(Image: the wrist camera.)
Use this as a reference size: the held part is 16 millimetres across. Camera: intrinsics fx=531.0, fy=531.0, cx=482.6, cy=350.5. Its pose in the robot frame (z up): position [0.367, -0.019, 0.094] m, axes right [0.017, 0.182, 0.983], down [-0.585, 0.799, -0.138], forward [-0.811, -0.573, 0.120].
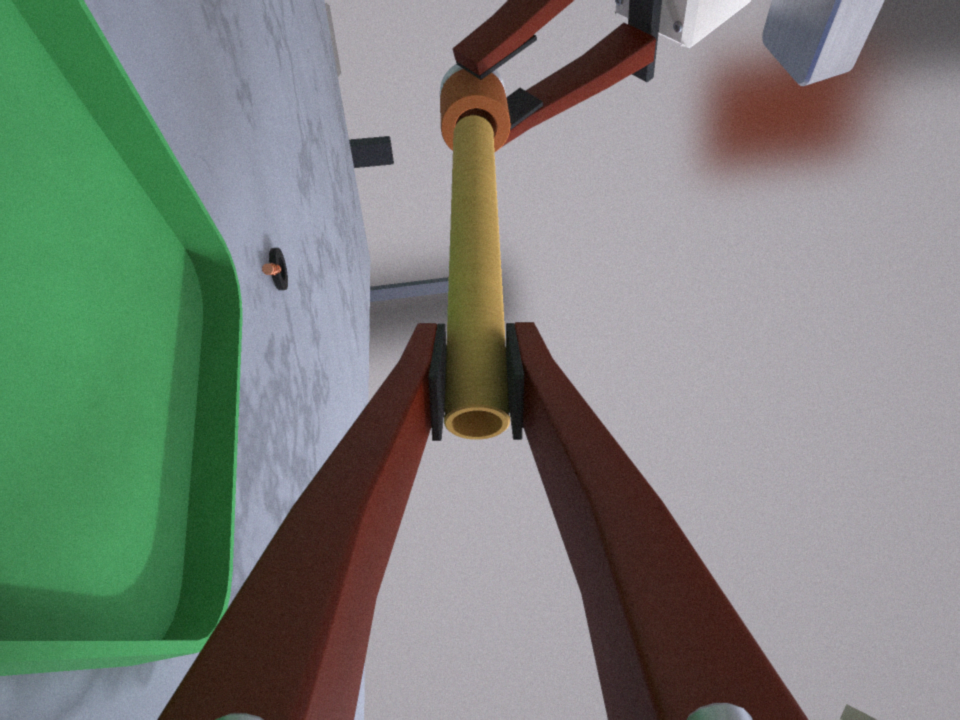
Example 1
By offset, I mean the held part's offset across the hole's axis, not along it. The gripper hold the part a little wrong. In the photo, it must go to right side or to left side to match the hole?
Right side
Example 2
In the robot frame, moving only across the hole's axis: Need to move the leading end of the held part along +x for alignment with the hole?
No
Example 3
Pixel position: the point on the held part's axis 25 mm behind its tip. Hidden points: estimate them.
[473, 170]
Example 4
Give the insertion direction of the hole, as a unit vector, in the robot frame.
[0.00, -0.99, 0.12]
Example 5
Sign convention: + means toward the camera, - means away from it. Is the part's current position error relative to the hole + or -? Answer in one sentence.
The error is +.
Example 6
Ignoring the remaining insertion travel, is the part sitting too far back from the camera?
No.
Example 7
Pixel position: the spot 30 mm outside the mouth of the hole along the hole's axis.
[480, 173]
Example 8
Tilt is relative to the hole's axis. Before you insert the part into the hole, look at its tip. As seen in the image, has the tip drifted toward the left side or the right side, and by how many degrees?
The right side, 2 degrees
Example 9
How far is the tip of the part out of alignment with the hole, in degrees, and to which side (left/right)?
2 degrees, right
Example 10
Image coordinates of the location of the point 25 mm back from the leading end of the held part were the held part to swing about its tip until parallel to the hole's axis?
[476, 173]
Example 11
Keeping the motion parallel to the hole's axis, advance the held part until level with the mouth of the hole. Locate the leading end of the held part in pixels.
[472, 122]
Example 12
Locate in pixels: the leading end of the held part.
[473, 134]
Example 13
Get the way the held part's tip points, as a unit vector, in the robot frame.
[-0.05, -0.98, 0.16]
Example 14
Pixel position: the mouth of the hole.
[475, 128]
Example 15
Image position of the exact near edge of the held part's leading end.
[471, 115]
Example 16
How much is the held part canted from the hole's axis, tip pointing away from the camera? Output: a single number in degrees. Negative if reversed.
3
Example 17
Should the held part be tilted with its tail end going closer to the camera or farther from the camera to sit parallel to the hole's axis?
Farther
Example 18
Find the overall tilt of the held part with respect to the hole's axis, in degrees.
4
